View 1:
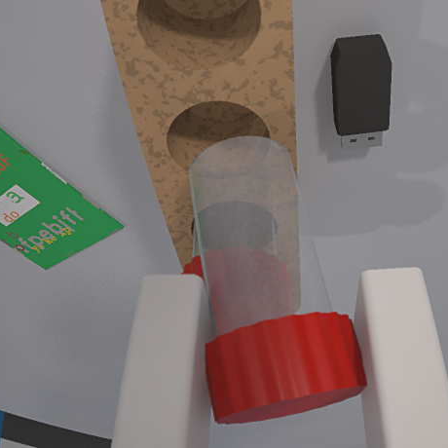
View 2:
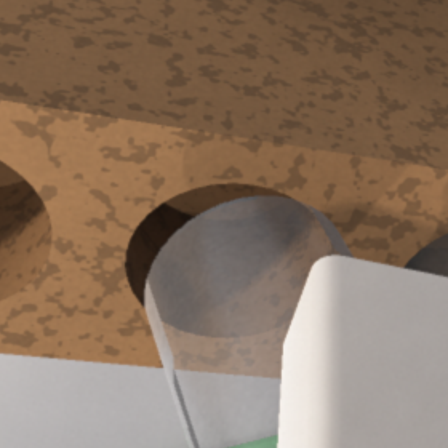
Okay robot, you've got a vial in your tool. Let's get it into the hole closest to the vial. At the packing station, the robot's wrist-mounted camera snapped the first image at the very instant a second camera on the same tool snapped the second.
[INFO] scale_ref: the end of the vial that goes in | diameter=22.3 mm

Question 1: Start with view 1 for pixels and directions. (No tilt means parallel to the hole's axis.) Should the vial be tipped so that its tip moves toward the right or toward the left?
Its tip should move toward the right.
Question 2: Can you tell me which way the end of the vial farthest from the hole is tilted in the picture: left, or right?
Right
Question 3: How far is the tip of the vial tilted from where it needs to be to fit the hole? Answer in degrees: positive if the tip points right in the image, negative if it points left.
-9°
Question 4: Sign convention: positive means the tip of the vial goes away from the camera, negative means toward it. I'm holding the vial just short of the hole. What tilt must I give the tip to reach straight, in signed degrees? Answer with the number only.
11
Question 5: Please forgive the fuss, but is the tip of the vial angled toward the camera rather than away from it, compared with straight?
Yes
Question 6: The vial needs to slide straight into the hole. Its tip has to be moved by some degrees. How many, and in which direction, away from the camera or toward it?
11 degrees, away from the camera.
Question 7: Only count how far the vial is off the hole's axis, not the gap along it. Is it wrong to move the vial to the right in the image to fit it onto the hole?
Yes
